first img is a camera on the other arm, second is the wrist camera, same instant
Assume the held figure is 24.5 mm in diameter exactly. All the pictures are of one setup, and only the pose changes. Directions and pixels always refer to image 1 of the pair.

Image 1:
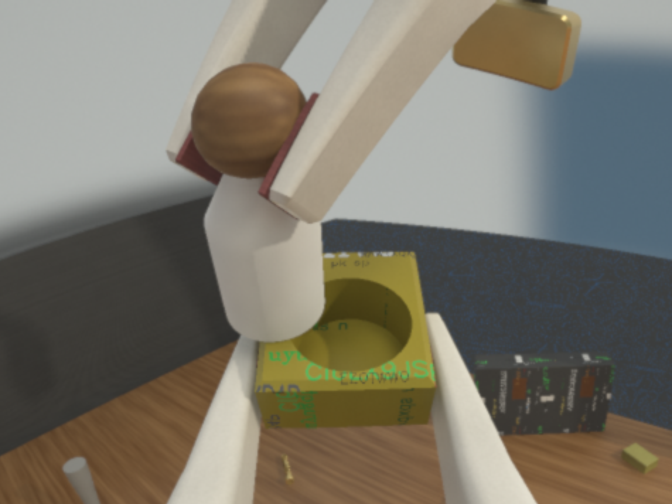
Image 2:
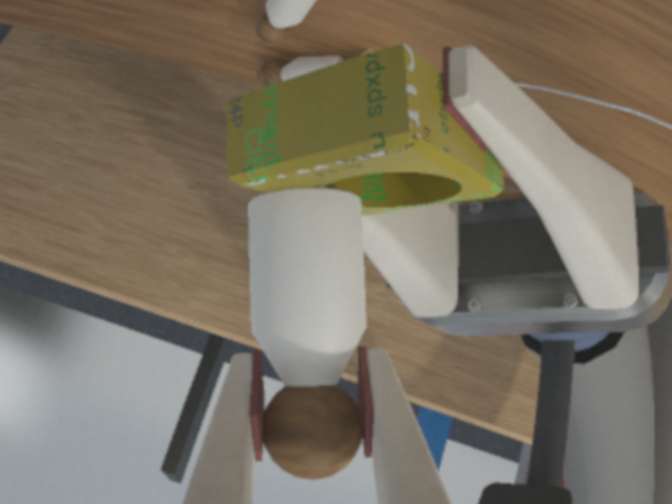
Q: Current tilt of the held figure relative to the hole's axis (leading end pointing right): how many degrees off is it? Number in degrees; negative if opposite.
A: 0
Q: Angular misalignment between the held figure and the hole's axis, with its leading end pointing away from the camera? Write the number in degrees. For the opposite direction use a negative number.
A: 0
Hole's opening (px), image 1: [350, 321]
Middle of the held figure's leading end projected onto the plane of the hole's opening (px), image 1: [275, 305]
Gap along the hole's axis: 0 mm

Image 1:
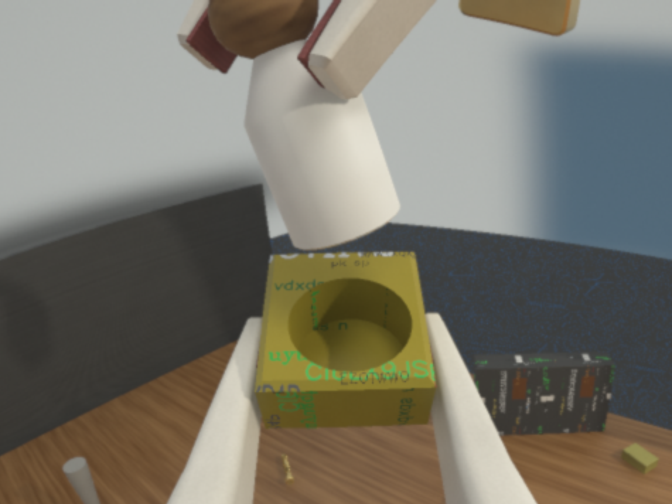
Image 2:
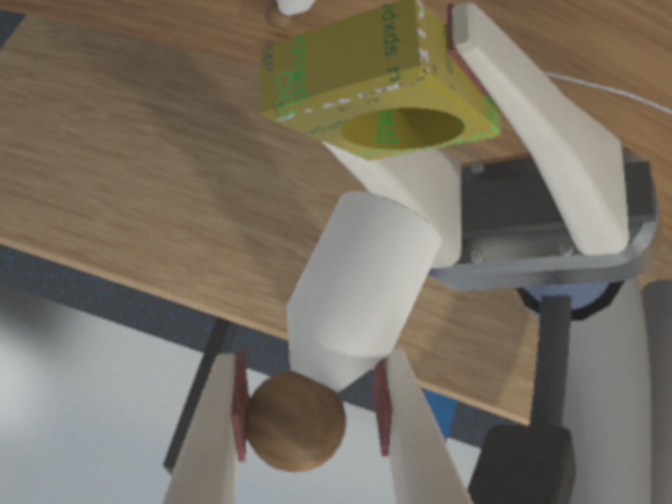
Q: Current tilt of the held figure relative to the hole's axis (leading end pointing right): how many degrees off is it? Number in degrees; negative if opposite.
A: 19
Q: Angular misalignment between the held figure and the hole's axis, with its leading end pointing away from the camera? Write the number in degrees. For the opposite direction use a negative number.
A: -21
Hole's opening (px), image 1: [350, 321]
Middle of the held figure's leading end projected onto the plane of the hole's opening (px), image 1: [347, 299]
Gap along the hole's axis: 23 mm
